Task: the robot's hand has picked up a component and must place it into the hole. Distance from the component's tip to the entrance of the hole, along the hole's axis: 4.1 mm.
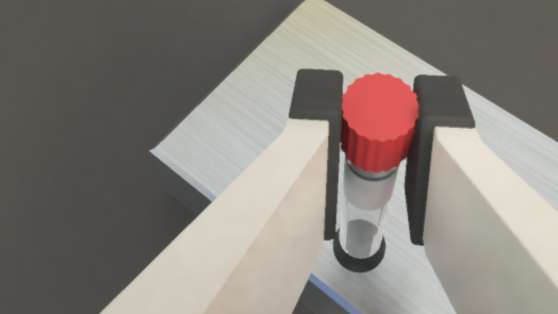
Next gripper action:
It's lined up and straight, so slide it straight in.
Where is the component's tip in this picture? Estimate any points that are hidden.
(360, 238)
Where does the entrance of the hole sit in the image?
(359, 245)
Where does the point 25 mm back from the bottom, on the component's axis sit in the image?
(366, 194)
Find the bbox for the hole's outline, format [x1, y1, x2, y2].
[332, 219, 385, 272]
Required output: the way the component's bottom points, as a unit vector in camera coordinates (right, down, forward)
[-0.02, 0.60, 0.80]
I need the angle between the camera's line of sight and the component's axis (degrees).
19
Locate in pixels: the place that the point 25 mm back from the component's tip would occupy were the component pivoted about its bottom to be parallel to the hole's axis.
(366, 194)
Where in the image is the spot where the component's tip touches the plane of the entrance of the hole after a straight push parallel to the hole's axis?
(359, 244)
